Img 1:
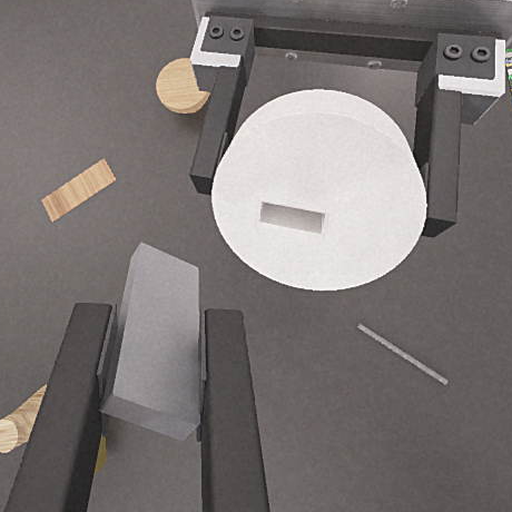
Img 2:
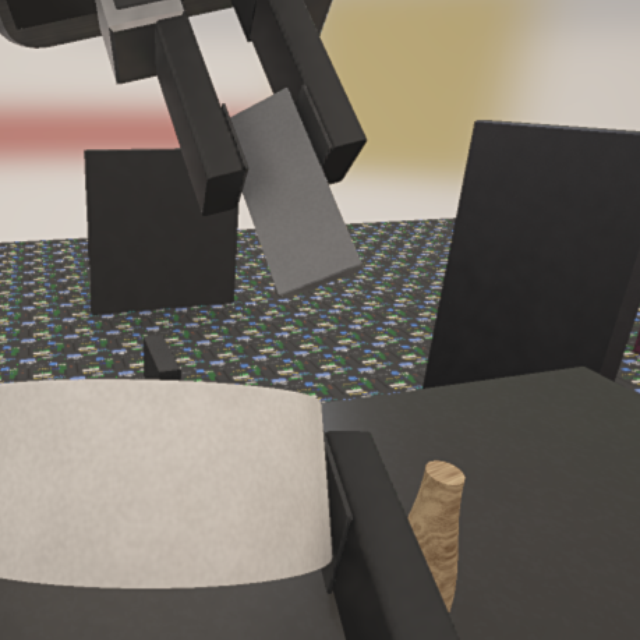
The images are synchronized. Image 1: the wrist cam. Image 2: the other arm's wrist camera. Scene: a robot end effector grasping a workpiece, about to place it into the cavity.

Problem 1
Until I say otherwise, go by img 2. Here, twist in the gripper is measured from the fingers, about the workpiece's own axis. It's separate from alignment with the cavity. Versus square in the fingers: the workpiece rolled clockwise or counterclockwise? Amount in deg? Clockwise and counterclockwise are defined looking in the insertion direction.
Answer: 26 degrees clockwise

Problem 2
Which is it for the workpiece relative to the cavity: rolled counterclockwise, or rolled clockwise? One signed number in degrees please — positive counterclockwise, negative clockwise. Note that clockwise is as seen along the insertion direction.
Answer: -26

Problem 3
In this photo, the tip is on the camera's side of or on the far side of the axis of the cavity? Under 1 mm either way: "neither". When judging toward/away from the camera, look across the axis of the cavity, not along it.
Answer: far side

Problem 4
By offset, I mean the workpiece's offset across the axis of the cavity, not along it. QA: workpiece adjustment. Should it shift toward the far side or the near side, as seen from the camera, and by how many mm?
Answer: Near side, 10.1 mm

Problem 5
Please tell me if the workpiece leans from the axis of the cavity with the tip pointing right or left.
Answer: right

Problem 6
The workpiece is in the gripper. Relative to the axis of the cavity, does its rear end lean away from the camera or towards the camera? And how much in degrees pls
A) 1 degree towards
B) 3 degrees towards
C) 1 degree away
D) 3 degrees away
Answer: B

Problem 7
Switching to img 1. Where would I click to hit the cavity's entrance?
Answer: (290, 219)

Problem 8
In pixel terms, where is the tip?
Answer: (164, 262)

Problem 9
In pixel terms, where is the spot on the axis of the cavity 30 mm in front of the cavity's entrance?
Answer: (280, 281)

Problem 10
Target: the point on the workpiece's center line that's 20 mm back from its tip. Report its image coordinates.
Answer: (159, 314)

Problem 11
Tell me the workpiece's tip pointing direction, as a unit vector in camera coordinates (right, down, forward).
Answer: [0.03, -0.46, 0.89]

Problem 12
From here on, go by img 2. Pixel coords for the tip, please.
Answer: (321, 282)

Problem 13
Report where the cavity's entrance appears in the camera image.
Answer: (172, 405)

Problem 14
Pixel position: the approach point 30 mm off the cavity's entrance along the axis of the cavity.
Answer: (175, 260)

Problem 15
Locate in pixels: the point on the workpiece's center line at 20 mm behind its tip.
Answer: (290, 203)

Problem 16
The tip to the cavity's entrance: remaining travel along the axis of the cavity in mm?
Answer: 27.2 mm

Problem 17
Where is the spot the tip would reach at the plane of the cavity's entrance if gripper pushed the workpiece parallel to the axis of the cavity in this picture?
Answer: (332, 410)

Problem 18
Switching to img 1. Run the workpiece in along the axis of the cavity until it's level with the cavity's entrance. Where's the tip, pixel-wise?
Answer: (192, 213)

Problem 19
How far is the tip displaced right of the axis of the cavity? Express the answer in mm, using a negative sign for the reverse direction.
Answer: -30.4

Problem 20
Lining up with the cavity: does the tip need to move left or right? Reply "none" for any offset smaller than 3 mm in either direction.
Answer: right
